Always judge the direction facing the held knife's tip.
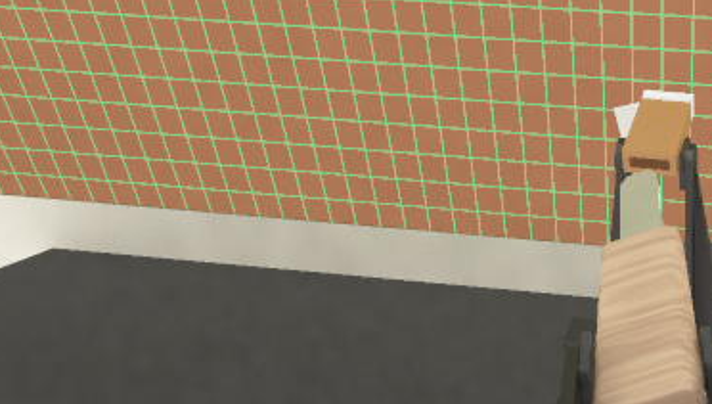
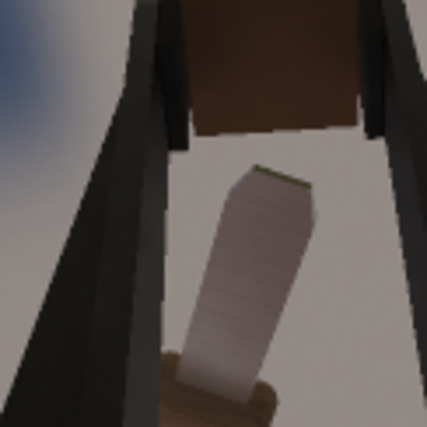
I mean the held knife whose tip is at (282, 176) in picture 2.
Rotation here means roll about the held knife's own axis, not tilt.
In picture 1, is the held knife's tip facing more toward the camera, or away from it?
away
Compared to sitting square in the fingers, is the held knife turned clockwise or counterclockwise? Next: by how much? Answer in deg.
17° clockwise
